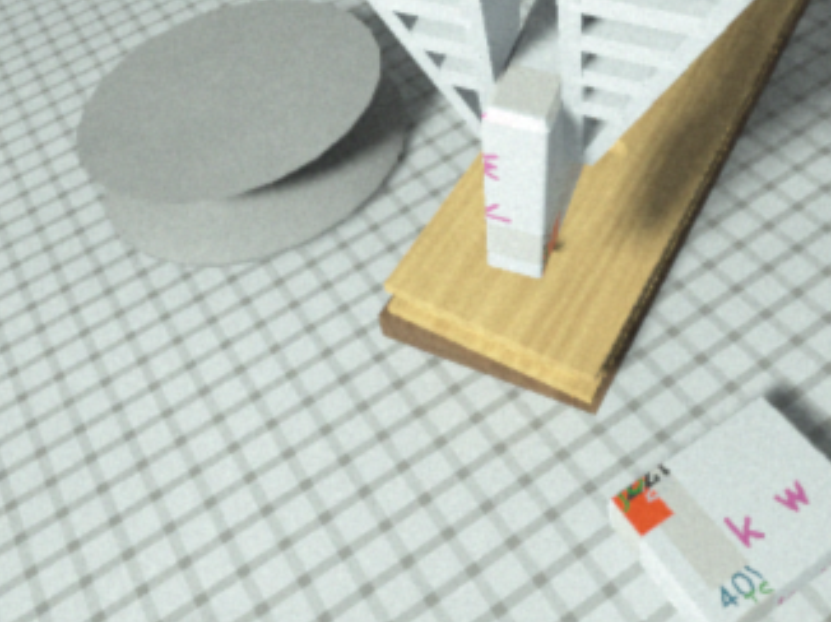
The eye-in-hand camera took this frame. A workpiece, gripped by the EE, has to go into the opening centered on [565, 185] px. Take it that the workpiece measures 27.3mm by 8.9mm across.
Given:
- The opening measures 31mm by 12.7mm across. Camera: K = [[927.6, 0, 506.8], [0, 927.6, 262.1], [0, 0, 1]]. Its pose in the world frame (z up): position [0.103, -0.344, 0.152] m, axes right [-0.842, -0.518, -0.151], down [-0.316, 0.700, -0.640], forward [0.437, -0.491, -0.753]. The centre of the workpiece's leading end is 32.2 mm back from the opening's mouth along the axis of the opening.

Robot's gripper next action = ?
Swing the workpiece's rear end 2° farther from the camera, pivoting on its leading end. Roll it 10° clockwise, as seen from its rear end. Move the workpiece 4.3 mm right and 32.7 mm farther from the camera. Then guide it straight in.
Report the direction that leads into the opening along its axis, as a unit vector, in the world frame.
[0.16, 0.01, -0.99]
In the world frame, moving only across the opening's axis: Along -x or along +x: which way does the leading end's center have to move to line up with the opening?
+x
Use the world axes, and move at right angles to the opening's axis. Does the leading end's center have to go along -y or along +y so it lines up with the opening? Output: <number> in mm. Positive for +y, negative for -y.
-31.0
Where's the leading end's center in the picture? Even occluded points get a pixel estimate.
[540, 207]
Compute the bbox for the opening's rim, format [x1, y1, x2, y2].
[503, 127, 622, 249]
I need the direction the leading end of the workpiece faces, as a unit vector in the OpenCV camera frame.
[0.01, 0.56, 0.83]
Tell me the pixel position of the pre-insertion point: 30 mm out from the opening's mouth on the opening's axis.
[572, 77]
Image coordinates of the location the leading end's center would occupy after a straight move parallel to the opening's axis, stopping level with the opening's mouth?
[536, 316]
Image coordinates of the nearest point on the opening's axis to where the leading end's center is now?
[572, 68]
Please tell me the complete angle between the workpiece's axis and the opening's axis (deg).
2
